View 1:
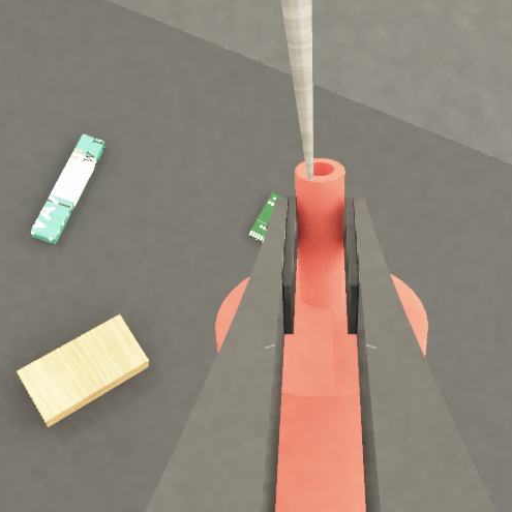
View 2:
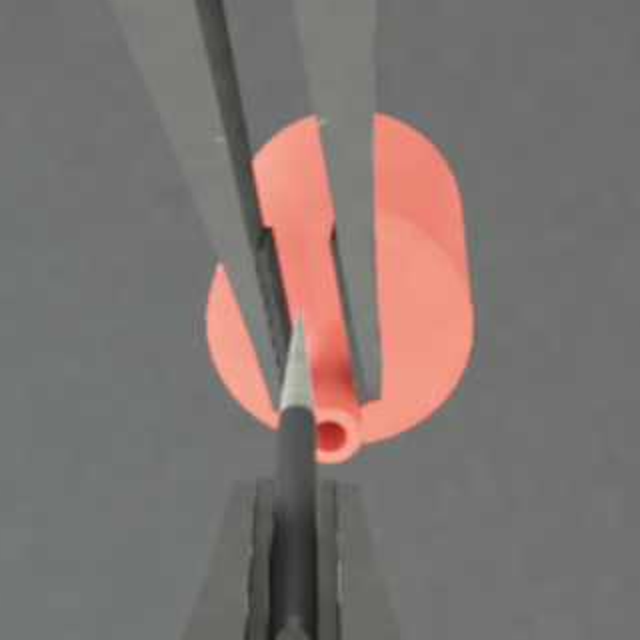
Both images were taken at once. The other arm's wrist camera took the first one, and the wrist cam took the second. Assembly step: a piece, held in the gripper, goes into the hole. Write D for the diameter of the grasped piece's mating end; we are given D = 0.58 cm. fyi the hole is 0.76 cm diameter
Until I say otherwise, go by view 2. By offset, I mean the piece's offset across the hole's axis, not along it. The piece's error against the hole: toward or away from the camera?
Toward

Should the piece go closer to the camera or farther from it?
Farther
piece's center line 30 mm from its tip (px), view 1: (298, 31)
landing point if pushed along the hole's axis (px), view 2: (305, 273)

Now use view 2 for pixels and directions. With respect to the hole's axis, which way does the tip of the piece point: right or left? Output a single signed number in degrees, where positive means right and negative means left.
-3

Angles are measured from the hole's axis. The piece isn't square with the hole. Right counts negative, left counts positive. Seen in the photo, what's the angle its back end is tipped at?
-3°
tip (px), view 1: (310, 178)
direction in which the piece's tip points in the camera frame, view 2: [0.01, -0.54, 0.84]
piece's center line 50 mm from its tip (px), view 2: (296, 455)
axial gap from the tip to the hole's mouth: 16.6 mm
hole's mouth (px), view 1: (319, 169)

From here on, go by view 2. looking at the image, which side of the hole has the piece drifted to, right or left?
left

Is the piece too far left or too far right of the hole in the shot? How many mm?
Left, 8.4 mm
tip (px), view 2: (299, 310)
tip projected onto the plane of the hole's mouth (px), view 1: (312, 247)
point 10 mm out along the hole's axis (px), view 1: (319, 133)
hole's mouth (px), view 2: (329, 436)
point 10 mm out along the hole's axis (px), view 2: (326, 462)
